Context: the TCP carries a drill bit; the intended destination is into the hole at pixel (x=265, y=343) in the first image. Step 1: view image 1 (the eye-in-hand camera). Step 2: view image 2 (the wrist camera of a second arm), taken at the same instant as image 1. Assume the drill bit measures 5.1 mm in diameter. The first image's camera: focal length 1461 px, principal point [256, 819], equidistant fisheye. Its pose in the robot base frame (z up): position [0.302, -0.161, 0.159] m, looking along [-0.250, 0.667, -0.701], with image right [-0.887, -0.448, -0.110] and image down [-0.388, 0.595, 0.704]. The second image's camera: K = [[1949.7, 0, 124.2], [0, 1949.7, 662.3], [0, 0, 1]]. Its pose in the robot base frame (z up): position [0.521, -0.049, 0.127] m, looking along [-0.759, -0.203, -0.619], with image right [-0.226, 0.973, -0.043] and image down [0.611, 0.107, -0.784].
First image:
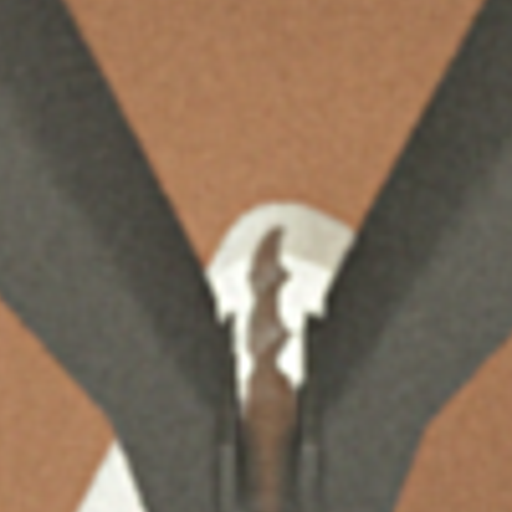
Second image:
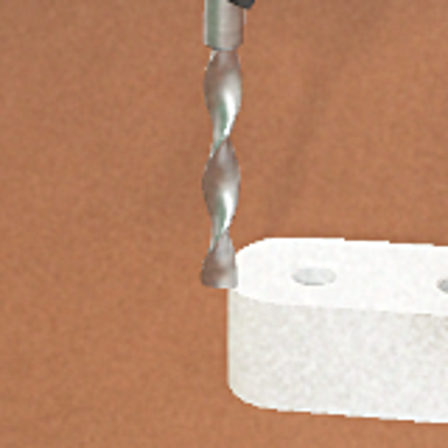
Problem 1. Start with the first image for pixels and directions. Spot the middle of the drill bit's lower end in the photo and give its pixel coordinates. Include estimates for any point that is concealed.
[270, 241]
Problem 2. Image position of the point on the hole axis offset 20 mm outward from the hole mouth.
[246, 425]
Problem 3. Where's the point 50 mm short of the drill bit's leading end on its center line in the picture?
[267, 493]
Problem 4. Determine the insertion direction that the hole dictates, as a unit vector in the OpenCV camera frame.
[0.11, -0.70, 0.70]
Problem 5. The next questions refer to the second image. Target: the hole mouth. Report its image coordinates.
[314, 274]
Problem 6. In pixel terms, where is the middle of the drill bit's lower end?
[219, 285]
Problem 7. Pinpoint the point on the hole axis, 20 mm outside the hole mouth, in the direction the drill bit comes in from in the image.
[317, 134]
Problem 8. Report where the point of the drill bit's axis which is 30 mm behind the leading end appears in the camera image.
[223, 61]
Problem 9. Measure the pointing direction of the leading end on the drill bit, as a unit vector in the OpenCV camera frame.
[0.01, 0.85, 0.53]
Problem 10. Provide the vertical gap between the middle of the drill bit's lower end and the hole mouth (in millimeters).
0 mm
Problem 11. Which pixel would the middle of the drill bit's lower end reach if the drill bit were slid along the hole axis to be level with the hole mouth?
[219, 287]
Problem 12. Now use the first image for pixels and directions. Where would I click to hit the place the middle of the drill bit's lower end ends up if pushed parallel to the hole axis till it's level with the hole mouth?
[270, 241]
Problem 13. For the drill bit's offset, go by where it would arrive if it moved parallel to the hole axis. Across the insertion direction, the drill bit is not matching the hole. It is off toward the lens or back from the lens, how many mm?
Toward the lens, 13 mm.
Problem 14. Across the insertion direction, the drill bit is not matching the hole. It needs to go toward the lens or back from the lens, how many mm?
Back from the lens, 13 mm.
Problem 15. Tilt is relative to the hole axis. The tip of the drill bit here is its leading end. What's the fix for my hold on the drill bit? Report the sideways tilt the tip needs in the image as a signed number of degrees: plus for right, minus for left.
6°
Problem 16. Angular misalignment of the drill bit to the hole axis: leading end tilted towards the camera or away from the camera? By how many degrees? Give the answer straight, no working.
towards, 2°
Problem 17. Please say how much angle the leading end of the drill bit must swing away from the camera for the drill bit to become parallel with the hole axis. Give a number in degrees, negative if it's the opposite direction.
2
